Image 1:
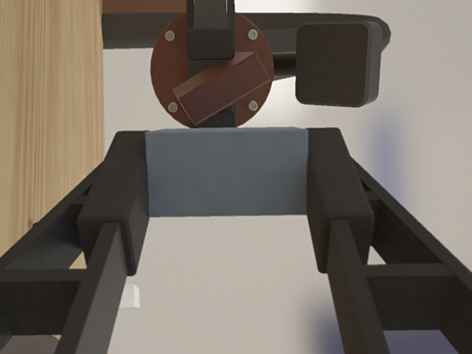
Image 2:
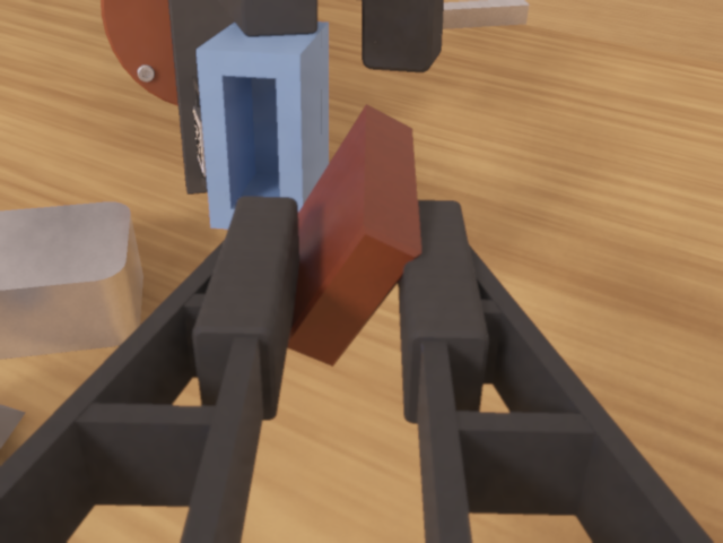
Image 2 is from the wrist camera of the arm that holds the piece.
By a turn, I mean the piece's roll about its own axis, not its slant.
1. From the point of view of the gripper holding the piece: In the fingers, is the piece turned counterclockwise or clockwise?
Clockwise
